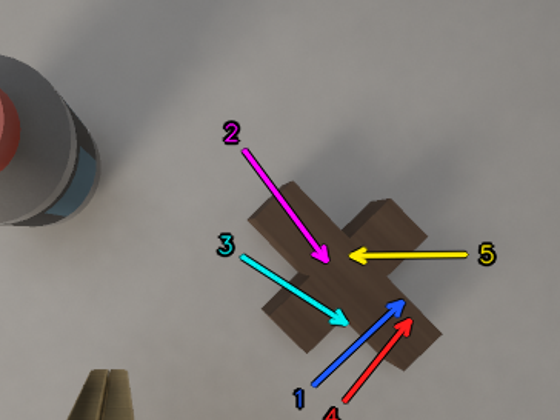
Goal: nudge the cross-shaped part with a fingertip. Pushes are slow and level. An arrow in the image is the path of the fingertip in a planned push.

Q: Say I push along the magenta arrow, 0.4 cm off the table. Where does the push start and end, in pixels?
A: From (244, 150) to (326, 260)

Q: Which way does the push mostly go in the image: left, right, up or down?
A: down

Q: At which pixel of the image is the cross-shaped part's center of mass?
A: (340, 274)

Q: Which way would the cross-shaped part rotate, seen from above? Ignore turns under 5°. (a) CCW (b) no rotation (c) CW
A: b
